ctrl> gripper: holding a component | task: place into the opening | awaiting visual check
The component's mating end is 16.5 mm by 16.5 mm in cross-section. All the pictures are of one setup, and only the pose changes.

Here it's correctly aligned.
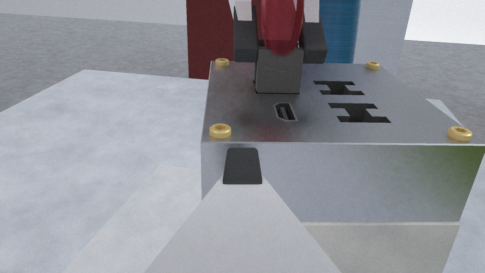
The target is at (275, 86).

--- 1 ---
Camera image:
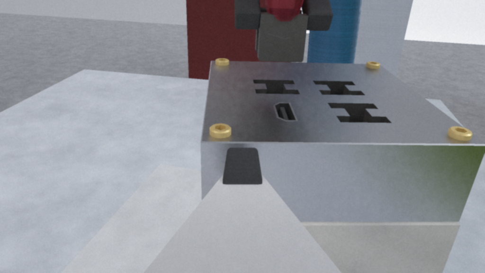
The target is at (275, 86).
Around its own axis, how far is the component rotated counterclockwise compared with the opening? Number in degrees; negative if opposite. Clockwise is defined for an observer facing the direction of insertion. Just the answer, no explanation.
0

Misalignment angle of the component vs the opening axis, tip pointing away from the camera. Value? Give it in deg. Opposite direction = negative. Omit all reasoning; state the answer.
0
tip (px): (277, 56)
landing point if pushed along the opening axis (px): (275, 86)

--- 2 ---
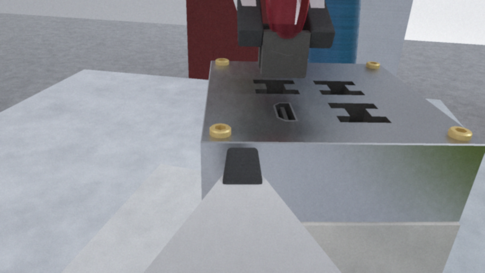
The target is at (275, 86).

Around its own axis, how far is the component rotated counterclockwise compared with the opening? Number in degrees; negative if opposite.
0

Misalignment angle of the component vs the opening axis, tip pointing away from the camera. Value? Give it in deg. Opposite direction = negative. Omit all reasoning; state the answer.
0
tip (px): (280, 71)
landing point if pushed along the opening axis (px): (279, 88)

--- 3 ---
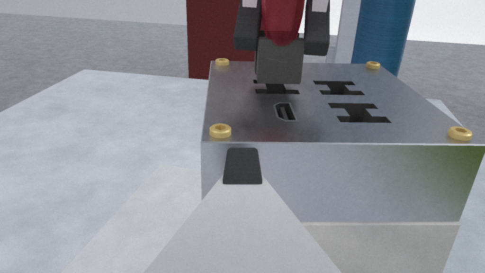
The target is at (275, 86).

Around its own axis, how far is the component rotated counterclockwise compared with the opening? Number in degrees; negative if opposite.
0

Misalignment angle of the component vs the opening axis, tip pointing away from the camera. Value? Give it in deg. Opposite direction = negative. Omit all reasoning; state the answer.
0
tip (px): (276, 77)
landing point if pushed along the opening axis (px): (275, 86)

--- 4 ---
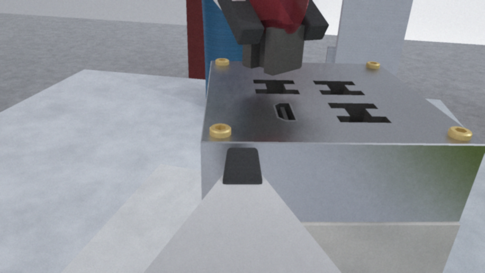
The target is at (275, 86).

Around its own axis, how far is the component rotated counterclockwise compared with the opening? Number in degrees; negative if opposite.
+40

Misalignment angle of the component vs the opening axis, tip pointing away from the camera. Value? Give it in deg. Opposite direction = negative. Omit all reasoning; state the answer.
0
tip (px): (271, 67)
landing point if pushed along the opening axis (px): (270, 85)

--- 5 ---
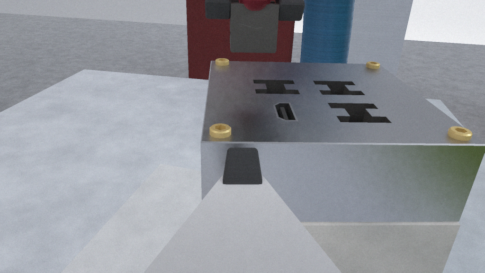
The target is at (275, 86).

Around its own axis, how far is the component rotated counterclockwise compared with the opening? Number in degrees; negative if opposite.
0

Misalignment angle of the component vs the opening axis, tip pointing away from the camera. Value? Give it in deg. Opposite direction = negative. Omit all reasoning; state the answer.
-2
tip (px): (251, 48)
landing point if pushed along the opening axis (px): (250, 86)

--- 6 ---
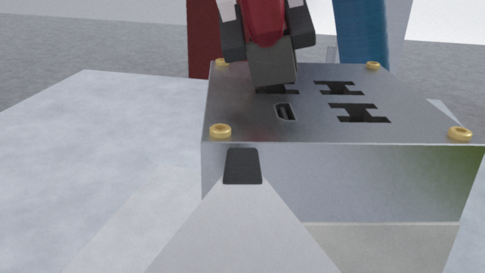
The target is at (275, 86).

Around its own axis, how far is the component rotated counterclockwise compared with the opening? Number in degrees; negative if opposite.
-12
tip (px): (276, 77)
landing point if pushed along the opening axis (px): (275, 86)

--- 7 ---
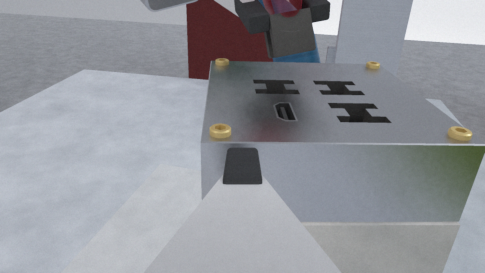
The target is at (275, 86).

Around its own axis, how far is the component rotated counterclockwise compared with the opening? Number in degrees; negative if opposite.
+7

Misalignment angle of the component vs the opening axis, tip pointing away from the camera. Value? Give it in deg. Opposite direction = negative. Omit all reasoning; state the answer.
-13
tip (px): (291, 54)
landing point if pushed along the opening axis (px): (289, 76)
